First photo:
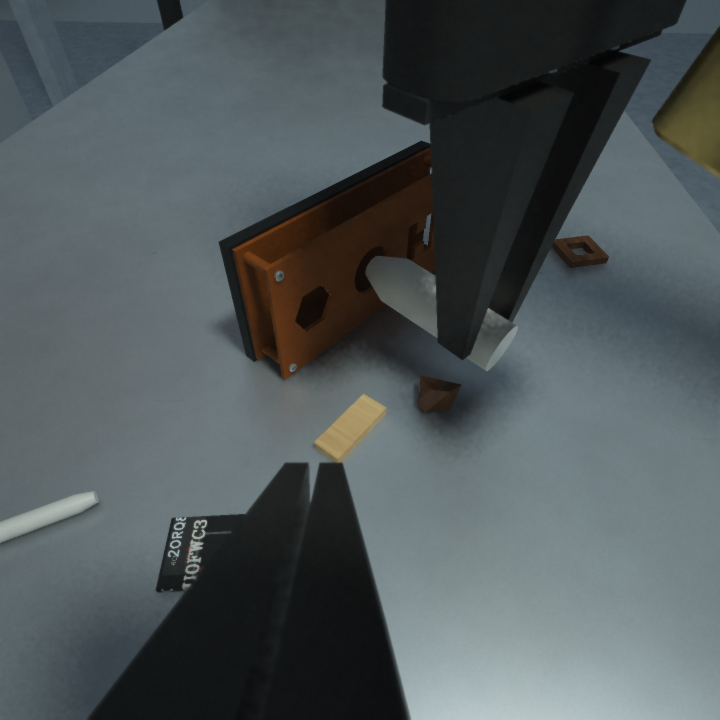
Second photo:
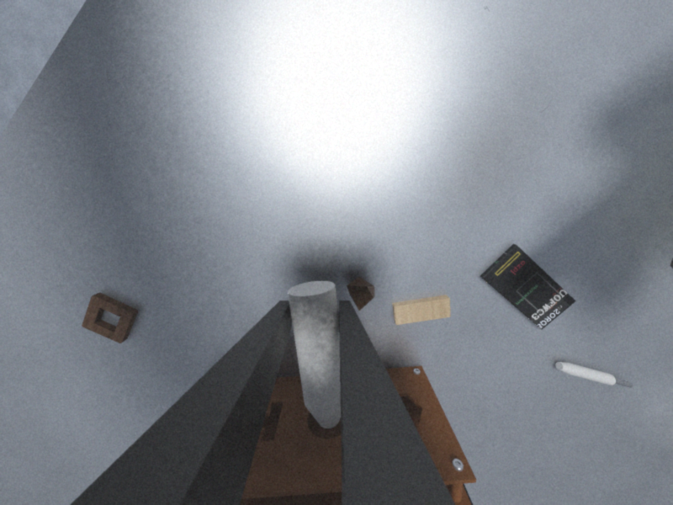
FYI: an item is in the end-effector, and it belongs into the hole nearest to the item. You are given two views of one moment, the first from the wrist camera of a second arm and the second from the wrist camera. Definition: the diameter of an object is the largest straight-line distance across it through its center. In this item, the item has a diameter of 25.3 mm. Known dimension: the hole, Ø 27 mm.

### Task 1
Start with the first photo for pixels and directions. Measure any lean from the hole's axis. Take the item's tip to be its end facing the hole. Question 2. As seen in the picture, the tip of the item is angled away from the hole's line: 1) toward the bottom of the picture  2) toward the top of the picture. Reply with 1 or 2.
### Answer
2
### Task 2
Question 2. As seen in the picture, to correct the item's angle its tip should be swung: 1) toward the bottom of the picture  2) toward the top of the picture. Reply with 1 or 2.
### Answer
1
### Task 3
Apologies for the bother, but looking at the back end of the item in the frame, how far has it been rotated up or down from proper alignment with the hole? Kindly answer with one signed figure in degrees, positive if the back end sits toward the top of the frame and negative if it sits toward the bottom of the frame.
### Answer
-4°
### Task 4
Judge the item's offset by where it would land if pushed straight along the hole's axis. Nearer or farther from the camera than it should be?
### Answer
nearer
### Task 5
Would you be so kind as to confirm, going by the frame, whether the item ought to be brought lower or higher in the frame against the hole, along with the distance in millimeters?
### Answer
Lower, 2.1 mm
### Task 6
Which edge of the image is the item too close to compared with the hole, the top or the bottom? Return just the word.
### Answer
top
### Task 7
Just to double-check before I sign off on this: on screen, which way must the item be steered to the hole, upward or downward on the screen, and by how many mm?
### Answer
Downward, 2.1 mm
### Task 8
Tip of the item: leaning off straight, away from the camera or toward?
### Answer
Toward
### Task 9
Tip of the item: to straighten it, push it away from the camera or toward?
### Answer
Away
